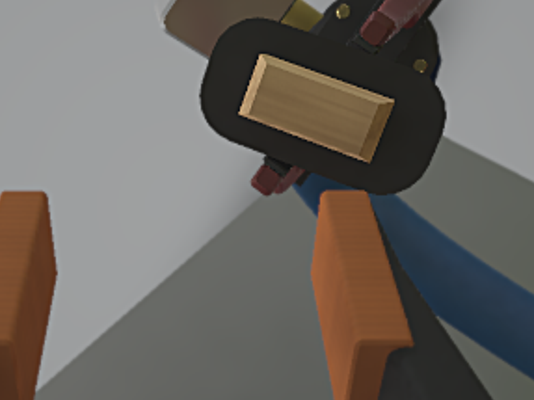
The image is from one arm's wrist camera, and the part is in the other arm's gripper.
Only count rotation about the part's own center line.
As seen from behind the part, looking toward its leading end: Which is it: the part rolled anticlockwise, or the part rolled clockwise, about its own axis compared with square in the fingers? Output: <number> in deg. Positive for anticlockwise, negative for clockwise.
-16
